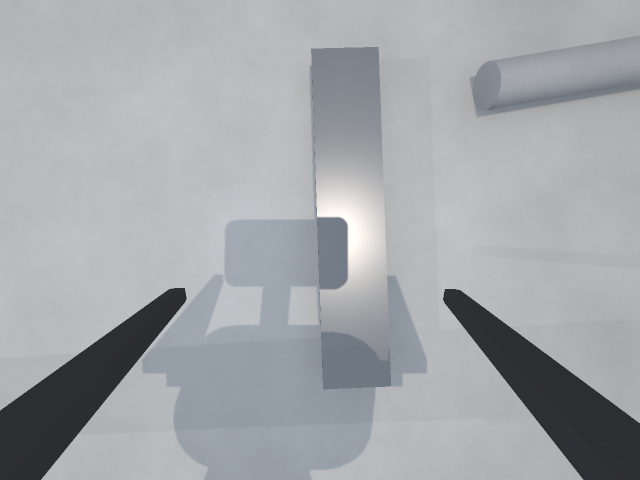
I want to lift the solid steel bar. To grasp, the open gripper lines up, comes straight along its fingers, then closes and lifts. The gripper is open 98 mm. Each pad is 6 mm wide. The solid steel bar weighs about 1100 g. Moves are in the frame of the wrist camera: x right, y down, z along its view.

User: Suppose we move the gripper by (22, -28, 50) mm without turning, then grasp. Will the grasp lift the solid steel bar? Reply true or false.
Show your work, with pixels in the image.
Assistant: Open fingertips: (268, 225) and (442, 227)
Their height above the table: 22 mm
Way in: clear.
Between the pads: nothing. They close 4 mm short of it.
Answer: false

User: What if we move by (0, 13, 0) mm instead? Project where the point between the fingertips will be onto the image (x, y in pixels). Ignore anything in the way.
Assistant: (315, 328)

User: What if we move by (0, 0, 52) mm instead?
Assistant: (317, 275)

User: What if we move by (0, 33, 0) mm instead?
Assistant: (315, 380)

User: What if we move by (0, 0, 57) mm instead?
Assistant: (317, 274)

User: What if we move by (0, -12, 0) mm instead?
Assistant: (315, 261)

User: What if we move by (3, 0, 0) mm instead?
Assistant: (323, 293)

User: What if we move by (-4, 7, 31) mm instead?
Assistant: (309, 295)

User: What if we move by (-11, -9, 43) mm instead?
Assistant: (297, 261)
